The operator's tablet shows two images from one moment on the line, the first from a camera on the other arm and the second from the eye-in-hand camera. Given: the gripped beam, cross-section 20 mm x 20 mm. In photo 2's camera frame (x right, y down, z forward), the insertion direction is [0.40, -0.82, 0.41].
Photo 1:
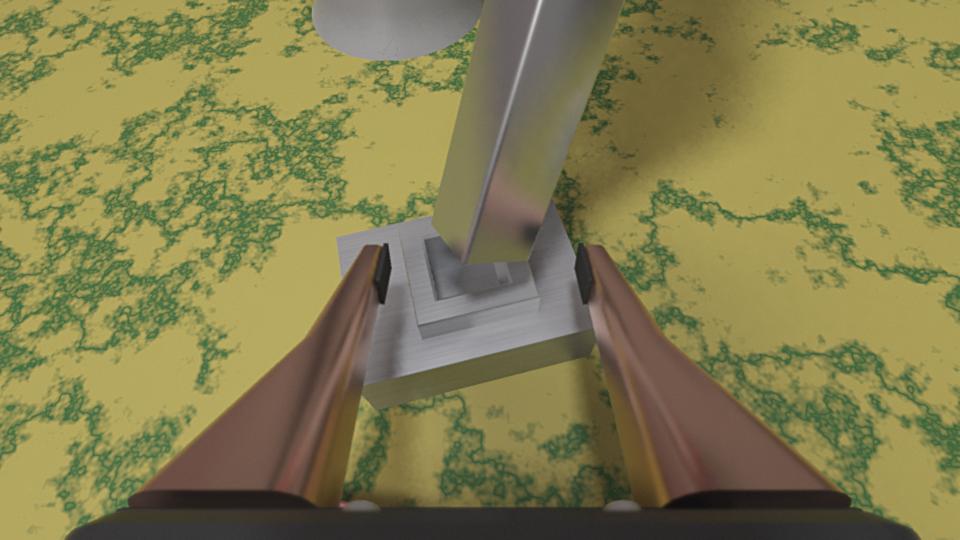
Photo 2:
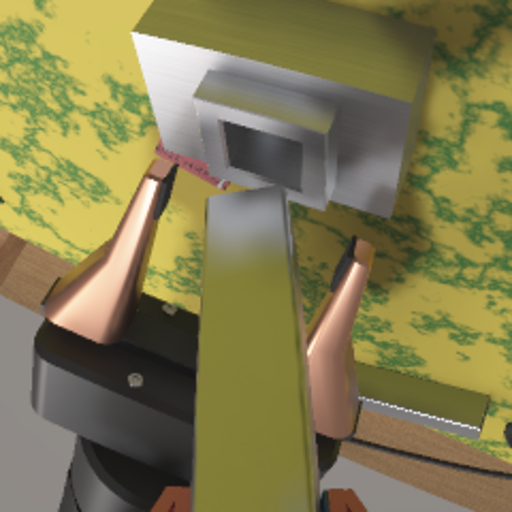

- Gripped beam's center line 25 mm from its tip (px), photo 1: (507, 148)

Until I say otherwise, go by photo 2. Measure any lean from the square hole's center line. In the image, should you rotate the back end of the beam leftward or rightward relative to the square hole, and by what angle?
Leftward, 16°

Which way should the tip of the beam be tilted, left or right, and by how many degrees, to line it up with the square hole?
Right, 16 degrees

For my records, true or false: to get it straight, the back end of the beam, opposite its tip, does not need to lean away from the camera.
False
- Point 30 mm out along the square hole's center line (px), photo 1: (457, 194)
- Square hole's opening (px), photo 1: (465, 258)

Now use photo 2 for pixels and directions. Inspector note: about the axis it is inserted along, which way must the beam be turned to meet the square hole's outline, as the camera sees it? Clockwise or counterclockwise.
clockwise

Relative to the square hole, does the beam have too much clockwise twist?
No.

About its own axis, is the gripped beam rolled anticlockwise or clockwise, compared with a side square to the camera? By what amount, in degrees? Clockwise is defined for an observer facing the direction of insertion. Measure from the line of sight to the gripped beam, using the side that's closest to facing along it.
Anticlockwise, 9 deg
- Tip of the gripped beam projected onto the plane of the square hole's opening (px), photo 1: (481, 271)
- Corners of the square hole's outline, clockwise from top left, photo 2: (220, 121), (299, 144), (300, 190), (228, 168)
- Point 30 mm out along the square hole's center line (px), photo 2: (214, 253)
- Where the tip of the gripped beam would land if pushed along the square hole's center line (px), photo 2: (275, 172)
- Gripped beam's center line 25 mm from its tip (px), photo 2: (254, 289)
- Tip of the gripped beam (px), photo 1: (479, 240)
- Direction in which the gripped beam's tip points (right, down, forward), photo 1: [-0.26, 0.82, 0.51]

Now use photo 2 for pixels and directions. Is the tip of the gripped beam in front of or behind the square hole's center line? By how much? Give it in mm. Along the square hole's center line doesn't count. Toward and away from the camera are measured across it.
Behind, 4.1 mm
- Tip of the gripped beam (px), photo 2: (251, 222)
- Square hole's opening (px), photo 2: (261, 157)
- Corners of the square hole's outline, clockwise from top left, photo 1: (423, 237), (490, 222), (509, 281), (437, 298)

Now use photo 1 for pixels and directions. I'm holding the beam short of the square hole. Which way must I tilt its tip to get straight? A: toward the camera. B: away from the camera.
B

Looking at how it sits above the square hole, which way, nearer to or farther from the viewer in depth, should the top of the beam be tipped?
Toward the viewer
